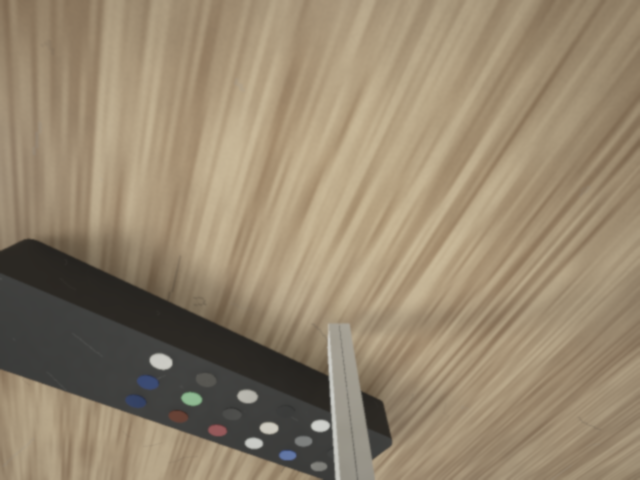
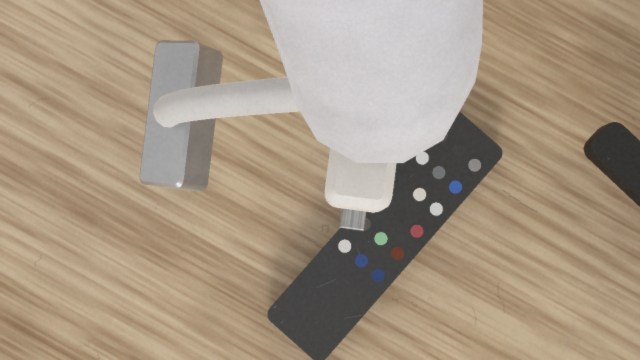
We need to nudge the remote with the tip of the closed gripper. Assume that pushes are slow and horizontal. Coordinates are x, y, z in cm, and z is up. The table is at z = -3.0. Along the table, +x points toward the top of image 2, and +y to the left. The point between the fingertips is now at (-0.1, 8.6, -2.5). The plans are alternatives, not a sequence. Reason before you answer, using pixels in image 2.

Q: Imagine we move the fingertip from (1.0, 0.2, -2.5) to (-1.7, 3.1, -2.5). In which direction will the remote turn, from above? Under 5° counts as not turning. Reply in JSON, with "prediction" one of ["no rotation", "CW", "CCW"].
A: Center of mass: (384, 233)
Path: (508, 120) to (456, 168)
Looking along the push, its line passes 0.1 cm left of the center of mass.
That leaves almost no lever to turn it.
Answer: {"prediction": "no rotation"}

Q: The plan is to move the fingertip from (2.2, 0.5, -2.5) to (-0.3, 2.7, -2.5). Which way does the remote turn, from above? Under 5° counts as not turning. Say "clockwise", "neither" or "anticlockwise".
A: Center of mass: (384, 233)
Path: (502, 98) to (464, 142)
The line of the push goes through the center of mass.
That leaves almost no lever to turn it.
Answer: neither

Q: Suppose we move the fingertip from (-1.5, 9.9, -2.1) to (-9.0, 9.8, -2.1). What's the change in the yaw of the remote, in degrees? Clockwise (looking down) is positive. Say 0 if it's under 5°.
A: Center of mass: (384, 233)
Path: (335, 163) to (336, 301)
Looking along the push, its line passes 2.7 cm right of the center of mass.
Pushing on the right turns it counterclockwise.
Answer: -19

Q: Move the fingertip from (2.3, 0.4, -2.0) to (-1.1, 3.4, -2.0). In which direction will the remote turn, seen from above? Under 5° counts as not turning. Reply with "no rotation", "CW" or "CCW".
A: Center of mass: (384, 233)
Path: (506, 96) to (452, 156)
The line of the push goes through the center of mass.
That leaves almost no lever to turn it.
Answer: no rotation
